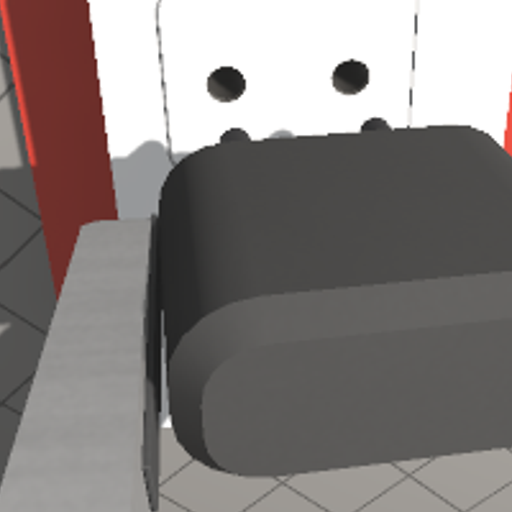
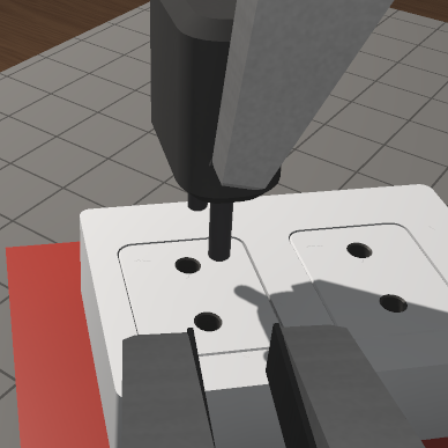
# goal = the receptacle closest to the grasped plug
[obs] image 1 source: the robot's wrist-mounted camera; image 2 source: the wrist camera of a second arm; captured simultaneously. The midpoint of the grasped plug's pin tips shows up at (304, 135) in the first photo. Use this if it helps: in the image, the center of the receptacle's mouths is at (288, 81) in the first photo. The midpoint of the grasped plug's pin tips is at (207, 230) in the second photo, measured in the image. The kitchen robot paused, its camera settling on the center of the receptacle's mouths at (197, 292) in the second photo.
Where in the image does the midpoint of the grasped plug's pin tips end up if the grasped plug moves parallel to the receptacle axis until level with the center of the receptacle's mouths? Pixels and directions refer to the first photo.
(291, 86)
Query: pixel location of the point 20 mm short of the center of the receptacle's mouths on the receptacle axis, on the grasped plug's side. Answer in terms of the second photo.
(205, 217)
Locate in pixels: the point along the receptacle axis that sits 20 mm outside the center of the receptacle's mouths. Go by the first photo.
(304, 143)
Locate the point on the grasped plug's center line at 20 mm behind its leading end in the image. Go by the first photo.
(338, 210)
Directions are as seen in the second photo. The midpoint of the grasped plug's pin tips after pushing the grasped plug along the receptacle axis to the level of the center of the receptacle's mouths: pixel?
(200, 290)
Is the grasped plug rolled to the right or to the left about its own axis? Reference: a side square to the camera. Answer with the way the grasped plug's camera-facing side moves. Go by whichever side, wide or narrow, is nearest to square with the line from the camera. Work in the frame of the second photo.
right
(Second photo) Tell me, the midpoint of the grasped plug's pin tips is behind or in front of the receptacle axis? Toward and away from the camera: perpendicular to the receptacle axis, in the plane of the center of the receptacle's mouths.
behind
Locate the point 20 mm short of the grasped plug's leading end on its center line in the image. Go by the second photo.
(211, 143)
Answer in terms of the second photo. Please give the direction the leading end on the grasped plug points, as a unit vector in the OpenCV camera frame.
[0.03, 0.80, 0.60]
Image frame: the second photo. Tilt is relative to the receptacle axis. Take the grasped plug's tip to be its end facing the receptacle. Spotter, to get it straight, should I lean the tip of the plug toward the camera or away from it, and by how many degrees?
Away from the camera, 3°
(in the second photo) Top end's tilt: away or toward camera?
away
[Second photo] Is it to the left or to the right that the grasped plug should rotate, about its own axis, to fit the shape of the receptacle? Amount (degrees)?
1° right
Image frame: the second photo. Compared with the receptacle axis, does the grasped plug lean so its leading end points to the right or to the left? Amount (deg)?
3° right
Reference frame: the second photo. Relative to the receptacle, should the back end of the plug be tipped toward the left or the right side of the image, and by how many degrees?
Toward the right side, 3 degrees
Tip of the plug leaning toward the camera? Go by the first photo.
No
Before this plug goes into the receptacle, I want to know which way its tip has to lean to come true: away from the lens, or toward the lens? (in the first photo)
Toward the lens
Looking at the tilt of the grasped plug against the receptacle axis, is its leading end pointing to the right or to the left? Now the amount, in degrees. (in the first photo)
4° left
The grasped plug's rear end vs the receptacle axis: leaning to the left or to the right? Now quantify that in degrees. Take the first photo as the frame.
4° right
